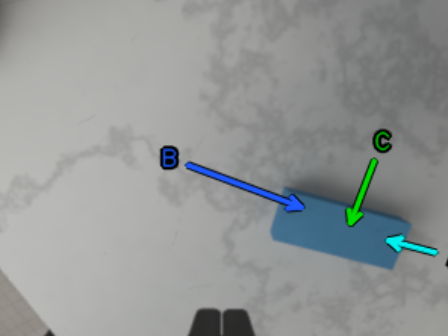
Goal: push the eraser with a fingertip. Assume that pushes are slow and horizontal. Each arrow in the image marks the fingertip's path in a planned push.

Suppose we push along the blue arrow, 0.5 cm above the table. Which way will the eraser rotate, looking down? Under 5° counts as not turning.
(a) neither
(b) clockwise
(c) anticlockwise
a
